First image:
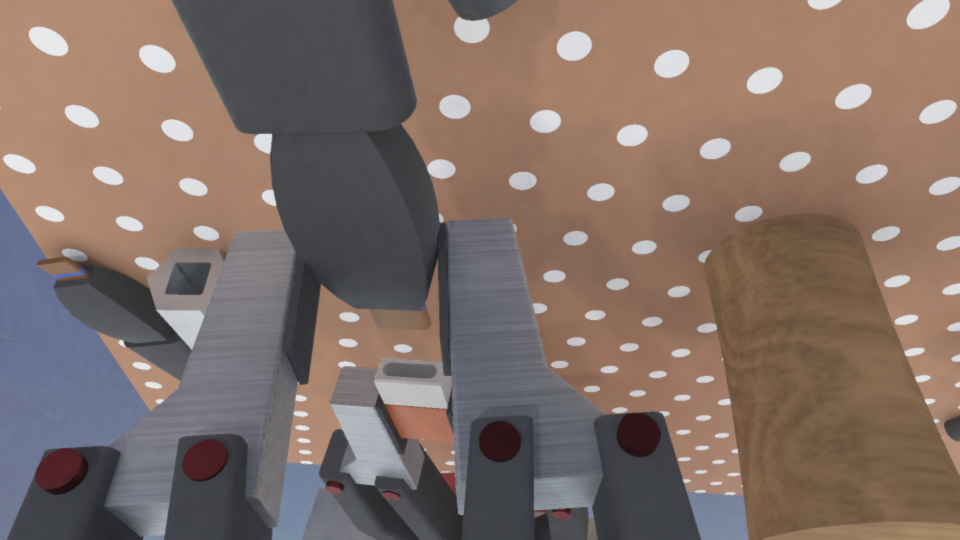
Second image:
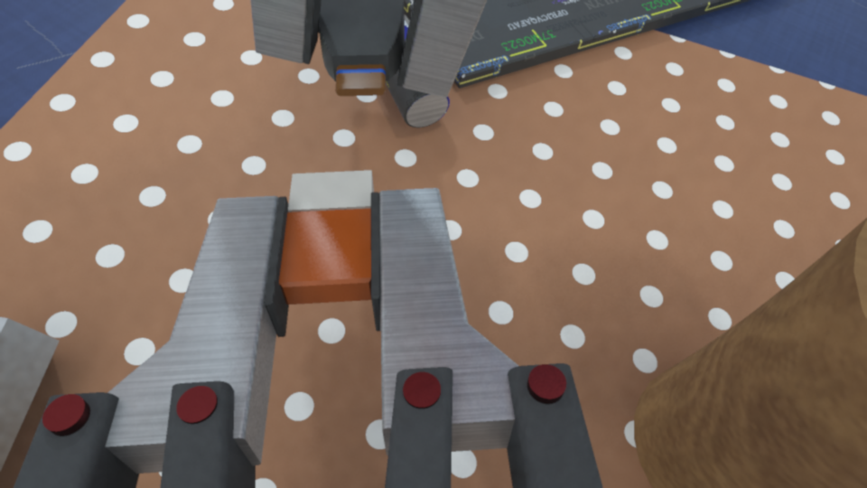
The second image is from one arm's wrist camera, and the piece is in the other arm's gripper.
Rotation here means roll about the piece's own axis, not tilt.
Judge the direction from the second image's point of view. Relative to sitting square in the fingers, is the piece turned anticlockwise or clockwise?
anticlockwise
